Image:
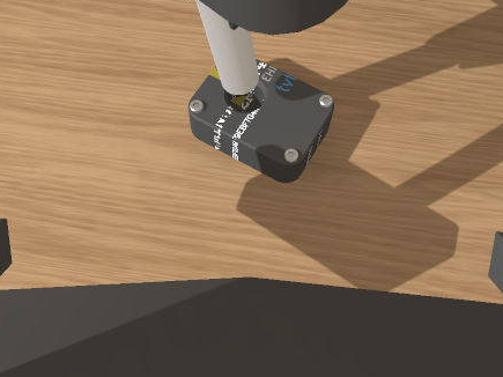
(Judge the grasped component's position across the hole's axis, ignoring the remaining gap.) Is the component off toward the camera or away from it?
toward
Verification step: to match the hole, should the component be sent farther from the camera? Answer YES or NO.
YES
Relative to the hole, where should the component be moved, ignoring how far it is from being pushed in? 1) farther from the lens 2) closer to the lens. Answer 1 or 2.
1
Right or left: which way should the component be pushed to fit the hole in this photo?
It should be pushed to the right.
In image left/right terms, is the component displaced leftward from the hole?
Yes
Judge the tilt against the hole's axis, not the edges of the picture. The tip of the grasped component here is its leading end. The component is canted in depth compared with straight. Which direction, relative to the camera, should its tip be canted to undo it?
Toward the camera
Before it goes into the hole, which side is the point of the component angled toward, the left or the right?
It's angled toward the right.
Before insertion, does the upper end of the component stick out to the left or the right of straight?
left
